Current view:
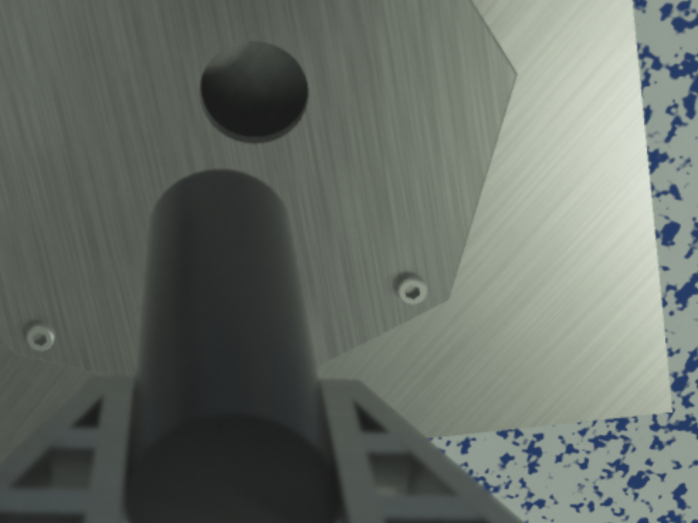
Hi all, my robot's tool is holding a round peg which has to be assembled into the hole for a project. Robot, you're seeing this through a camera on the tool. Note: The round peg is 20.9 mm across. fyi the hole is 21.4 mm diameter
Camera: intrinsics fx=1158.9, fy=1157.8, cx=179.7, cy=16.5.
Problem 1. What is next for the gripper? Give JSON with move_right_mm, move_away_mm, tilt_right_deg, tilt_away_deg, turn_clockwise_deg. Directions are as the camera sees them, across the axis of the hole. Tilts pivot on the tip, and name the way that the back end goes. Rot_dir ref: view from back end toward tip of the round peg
{"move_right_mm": 2.9, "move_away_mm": 0.8, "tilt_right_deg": -5, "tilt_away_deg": 0, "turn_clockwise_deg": 0}
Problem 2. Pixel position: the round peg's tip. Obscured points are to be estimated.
(219, 235)
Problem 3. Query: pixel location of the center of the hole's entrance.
(253, 93)
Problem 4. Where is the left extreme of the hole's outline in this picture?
(199, 86)
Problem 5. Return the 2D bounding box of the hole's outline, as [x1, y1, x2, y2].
[199, 41, 308, 143]
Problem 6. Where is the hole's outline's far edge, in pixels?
(247, 143)
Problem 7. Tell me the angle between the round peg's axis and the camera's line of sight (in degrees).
27°
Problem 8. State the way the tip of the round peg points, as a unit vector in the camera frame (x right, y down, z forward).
[0.01, -0.29, 0.96]
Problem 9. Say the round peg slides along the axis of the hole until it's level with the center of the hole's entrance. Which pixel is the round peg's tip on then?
(239, 87)
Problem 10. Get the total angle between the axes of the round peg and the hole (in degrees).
5°
